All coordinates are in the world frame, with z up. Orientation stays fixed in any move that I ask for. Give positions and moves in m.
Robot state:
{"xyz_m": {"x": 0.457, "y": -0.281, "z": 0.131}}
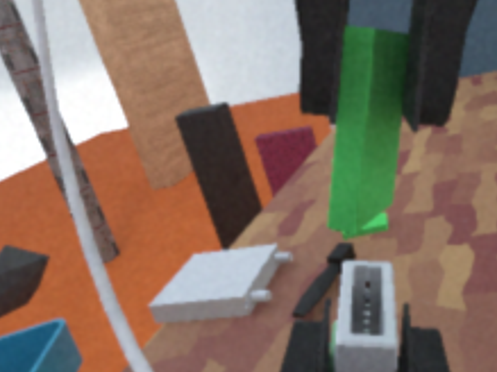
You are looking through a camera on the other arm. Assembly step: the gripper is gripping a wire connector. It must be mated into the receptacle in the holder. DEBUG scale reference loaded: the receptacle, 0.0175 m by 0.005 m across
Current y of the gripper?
-0.281
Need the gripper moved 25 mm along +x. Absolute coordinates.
{"x": 0.482, "y": -0.281, "z": 0.131}
